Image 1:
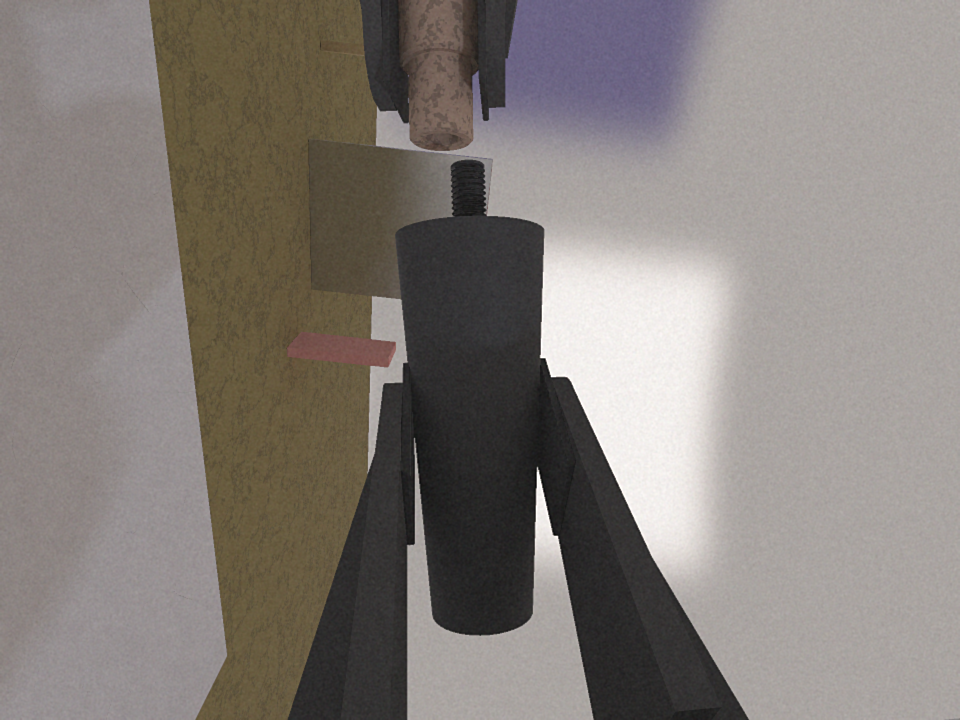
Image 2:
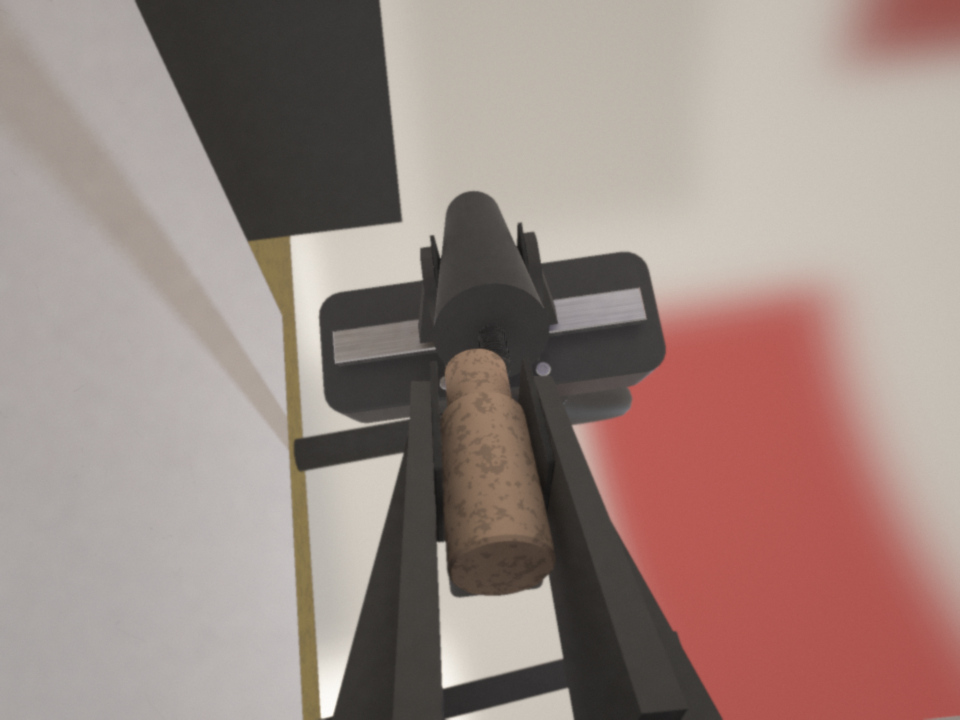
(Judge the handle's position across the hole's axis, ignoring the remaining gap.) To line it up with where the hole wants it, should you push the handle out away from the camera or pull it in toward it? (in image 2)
Pull in
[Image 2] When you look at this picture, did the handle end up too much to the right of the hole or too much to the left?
right
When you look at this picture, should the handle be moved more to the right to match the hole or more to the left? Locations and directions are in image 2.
left
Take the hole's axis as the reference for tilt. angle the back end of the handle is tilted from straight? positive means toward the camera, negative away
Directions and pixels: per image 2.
-3°
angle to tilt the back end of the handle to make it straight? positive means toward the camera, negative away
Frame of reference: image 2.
+3°
